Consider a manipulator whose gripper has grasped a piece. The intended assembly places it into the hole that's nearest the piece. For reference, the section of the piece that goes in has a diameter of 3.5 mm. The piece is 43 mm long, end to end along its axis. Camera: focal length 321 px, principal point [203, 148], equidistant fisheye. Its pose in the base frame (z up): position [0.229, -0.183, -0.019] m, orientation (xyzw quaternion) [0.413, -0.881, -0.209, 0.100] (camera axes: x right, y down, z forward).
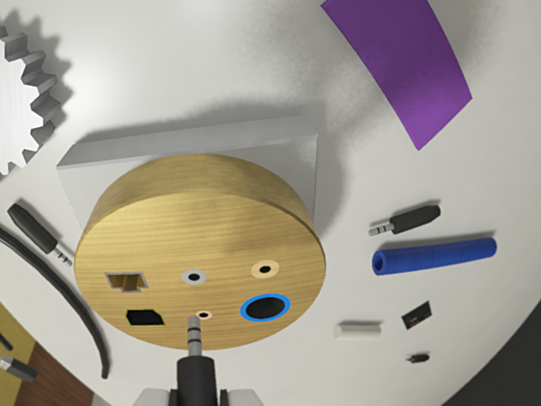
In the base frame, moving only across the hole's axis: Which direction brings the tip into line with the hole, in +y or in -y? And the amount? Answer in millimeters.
4.2 mm +y
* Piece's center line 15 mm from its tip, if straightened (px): [192, 365]
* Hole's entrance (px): [194, 277]
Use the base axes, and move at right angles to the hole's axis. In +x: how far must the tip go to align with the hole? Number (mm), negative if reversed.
-4.6
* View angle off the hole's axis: 50°
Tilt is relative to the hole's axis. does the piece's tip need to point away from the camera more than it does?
yes
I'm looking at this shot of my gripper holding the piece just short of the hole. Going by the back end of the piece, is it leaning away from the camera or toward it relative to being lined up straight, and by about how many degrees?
Away from the camera, 2°
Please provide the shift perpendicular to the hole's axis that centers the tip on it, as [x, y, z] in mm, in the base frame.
[-4.6, 4.2, 0.0]
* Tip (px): [193, 317]
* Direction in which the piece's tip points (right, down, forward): [-0.06, -0.48, 0.88]
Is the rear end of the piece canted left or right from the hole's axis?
Right
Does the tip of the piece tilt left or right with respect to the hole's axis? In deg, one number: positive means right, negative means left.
-3
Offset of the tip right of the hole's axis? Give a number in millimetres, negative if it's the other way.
0.1
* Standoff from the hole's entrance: 20.2 mm
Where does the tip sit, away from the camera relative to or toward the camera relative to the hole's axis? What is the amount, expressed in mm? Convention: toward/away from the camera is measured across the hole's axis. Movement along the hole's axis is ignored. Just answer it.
6.2 mm toward
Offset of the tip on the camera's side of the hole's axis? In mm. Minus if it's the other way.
6.2
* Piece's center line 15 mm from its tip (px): [195, 366]
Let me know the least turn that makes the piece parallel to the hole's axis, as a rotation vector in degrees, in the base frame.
[-1, 3, 0]
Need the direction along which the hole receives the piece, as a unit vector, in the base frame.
[0.00, 0.00, -1.00]
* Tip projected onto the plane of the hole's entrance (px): [194, 264]
